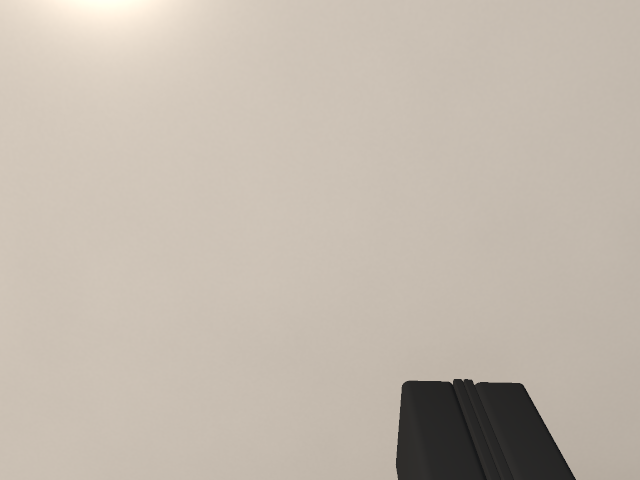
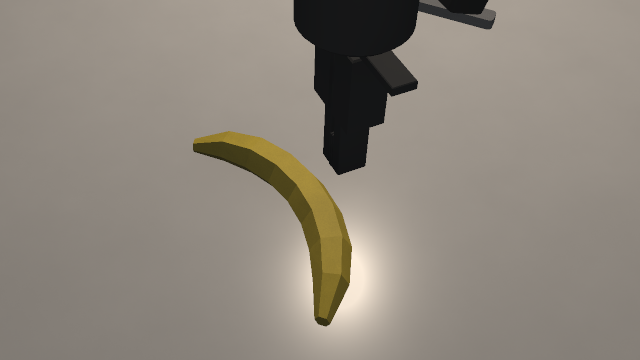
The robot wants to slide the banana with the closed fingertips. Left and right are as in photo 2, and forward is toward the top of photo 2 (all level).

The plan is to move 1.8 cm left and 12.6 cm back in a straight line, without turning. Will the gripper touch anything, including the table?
Yes
